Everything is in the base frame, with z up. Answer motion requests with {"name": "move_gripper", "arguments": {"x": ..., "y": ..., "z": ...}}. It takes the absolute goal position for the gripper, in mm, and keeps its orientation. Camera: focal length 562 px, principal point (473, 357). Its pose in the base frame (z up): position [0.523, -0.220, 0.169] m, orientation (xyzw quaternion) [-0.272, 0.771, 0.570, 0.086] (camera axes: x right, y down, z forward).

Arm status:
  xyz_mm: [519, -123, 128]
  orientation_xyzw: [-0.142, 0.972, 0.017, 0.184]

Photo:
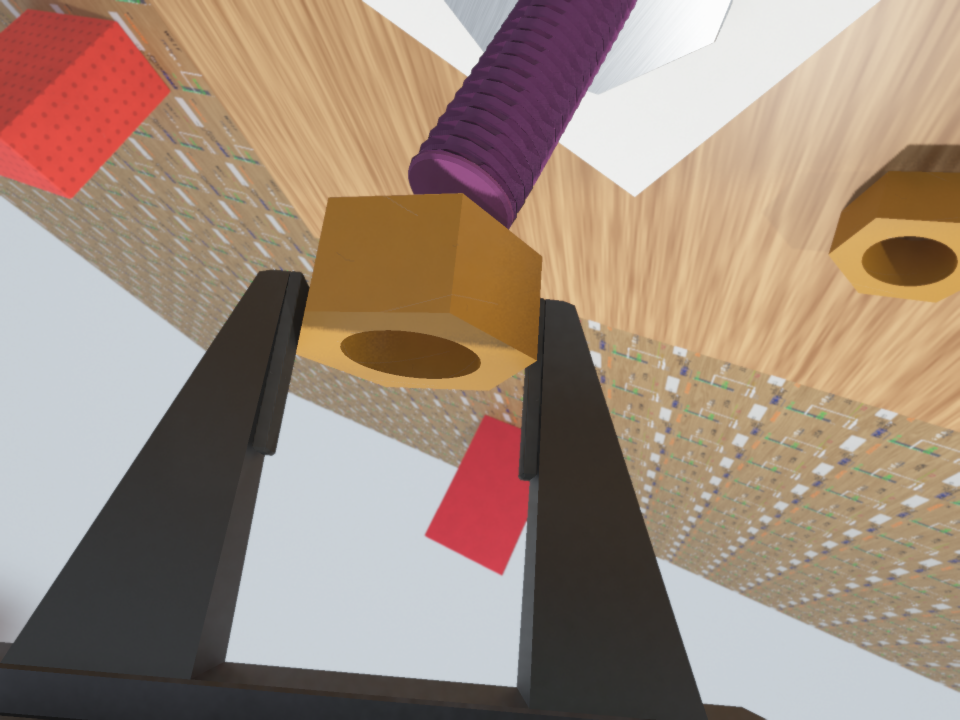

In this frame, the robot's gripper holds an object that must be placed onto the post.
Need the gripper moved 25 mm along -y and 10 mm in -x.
{"name": "move_gripper", "arguments": {"x": 509, "y": -148, "z": 128}}
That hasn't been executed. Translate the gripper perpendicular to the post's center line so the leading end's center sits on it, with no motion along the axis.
{"name": "move_gripper", "arguments": {"x": 519, "y": -123, "z": 128}}
